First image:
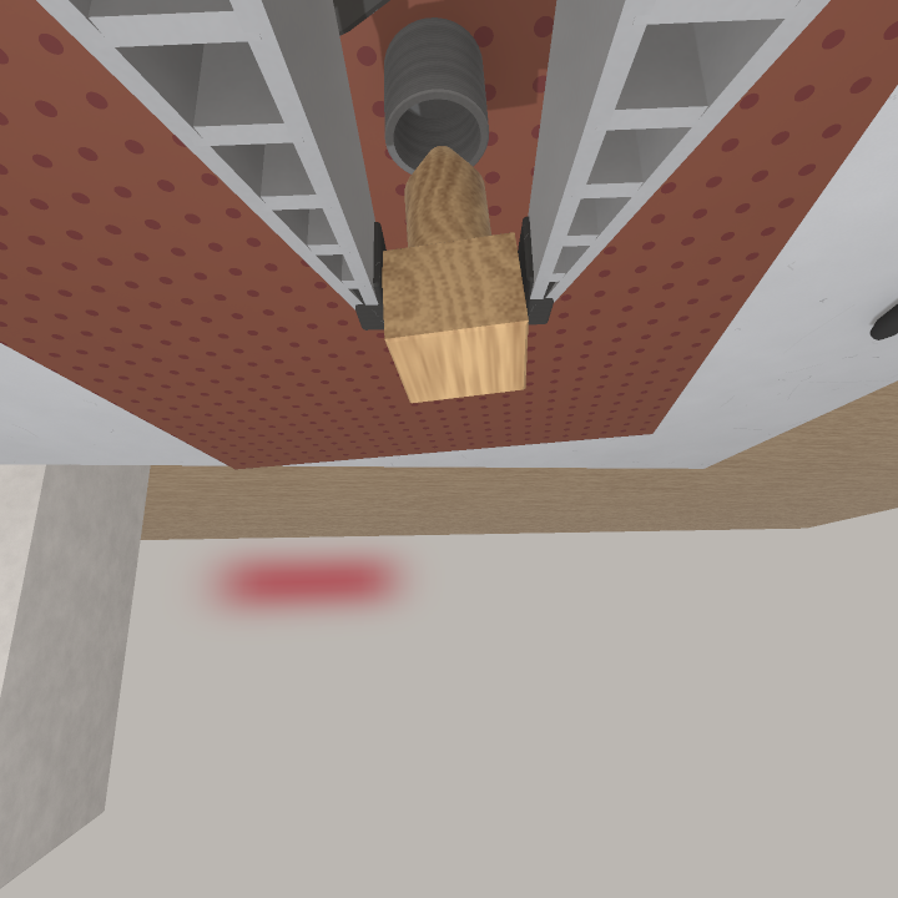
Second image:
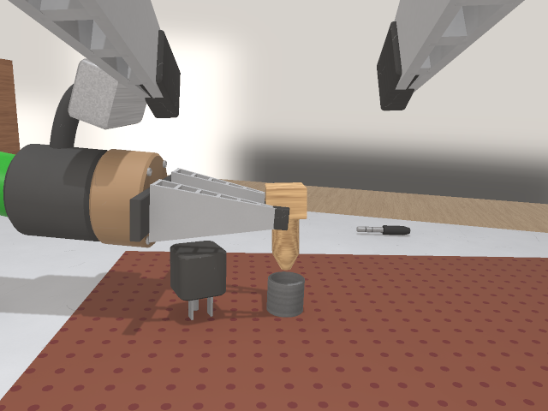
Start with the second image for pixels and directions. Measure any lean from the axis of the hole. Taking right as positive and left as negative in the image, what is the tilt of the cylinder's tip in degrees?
3°
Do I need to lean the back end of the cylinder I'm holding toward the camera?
Yes.
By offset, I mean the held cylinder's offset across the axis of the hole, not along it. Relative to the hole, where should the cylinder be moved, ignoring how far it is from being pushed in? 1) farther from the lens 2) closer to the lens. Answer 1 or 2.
2
